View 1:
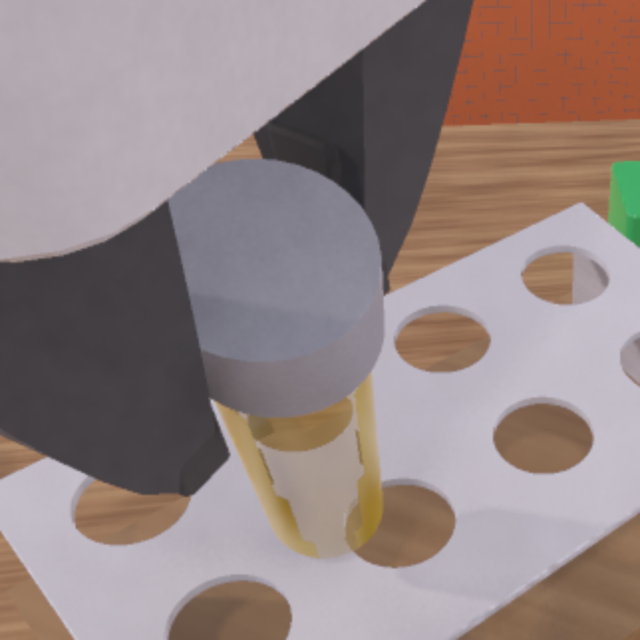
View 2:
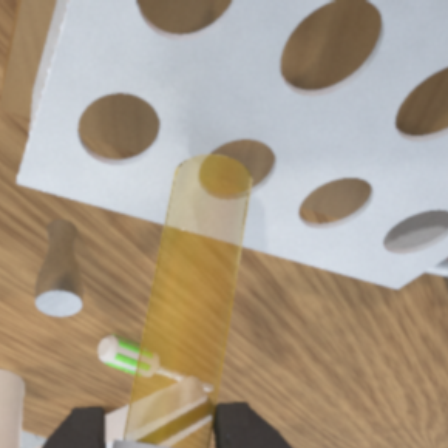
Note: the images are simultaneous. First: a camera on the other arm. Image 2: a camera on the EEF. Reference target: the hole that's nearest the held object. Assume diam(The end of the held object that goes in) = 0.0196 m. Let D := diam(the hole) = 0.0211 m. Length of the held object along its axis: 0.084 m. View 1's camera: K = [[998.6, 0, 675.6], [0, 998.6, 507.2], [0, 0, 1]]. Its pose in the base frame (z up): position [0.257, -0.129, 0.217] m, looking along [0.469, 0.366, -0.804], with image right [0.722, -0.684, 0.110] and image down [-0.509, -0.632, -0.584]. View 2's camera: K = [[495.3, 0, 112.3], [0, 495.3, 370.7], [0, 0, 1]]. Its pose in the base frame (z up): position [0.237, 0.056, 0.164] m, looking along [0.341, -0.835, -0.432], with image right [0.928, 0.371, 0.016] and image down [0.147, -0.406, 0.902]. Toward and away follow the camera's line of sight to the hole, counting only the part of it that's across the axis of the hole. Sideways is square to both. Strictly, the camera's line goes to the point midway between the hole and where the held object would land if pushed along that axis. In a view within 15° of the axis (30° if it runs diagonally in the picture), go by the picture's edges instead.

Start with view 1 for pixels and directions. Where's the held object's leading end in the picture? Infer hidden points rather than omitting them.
[326, 507]

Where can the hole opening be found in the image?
[399, 521]

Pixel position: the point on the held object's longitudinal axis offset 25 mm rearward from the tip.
[313, 458]

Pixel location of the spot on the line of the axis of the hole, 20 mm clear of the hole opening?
[387, 456]

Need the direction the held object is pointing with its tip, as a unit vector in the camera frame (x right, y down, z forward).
[-0.24, 0.30, 0.92]

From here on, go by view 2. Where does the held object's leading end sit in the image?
[213, 176]

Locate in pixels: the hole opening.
[236, 171]

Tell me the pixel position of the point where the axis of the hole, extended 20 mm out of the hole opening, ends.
[246, 227]

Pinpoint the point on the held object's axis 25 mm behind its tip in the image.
[196, 267]

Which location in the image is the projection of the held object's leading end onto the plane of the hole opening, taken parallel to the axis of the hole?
[209, 147]

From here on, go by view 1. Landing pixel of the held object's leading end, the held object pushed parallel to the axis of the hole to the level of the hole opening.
[335, 539]

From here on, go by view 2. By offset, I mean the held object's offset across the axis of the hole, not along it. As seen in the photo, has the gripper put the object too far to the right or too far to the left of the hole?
It has put it too far to the left.

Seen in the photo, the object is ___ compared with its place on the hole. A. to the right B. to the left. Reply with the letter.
B

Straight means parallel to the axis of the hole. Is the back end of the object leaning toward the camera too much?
No

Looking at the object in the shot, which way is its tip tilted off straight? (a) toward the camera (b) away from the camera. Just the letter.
a

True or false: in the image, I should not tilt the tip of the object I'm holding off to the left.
False

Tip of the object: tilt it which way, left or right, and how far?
16° to the left

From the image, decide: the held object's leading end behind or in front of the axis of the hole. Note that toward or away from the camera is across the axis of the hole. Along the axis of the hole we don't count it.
In front

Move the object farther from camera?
Yes
